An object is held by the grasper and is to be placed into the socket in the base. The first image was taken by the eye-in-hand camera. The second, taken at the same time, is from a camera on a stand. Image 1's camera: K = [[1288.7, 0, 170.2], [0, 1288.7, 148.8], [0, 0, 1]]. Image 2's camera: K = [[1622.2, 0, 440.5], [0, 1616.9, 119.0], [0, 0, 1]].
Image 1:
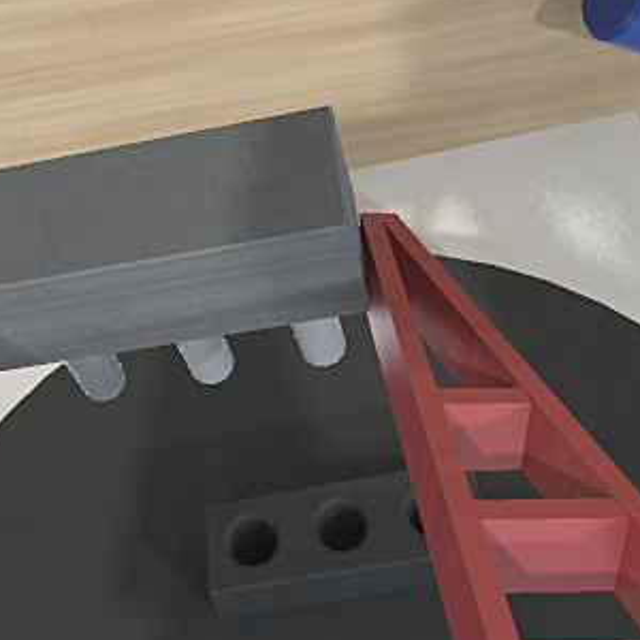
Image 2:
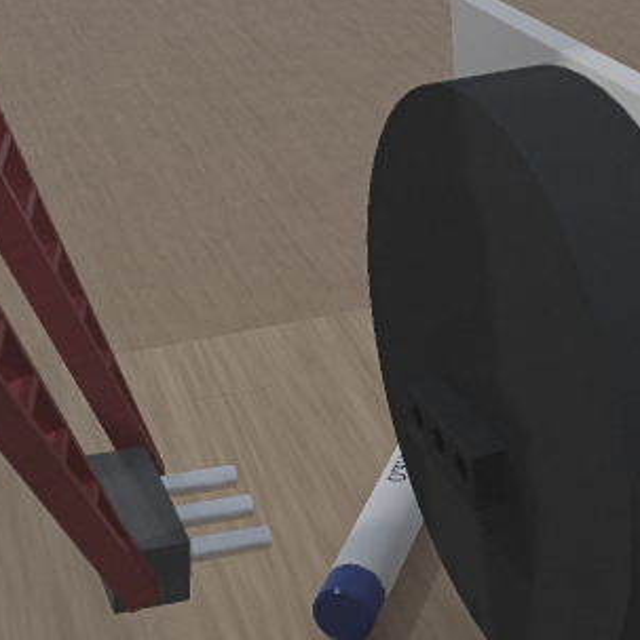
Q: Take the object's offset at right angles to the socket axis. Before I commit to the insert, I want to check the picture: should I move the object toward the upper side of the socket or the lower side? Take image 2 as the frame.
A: Move it toward the upper side in the picture.
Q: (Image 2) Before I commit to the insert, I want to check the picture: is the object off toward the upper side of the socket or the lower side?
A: It's off toward the lower side in the picture.
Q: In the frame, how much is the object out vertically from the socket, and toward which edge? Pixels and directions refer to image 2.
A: 2.4 mm, toward the bottom edge
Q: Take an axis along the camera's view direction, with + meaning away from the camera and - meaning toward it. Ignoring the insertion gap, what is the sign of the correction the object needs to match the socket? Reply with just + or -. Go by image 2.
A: +
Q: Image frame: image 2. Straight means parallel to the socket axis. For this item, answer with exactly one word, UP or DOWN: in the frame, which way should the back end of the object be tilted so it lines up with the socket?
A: DOWN
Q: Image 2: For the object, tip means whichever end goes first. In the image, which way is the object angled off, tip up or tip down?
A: Tip down
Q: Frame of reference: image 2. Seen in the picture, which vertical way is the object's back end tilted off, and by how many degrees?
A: Up, 5°
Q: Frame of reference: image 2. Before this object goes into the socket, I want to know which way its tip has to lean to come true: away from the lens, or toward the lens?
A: Toward the lens
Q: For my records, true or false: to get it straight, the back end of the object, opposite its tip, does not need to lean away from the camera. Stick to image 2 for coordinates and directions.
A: False
